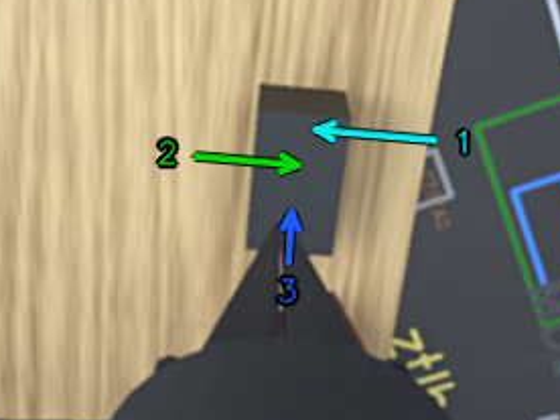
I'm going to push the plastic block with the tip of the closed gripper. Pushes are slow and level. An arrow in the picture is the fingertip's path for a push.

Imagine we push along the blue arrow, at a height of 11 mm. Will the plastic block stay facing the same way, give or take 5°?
Yes
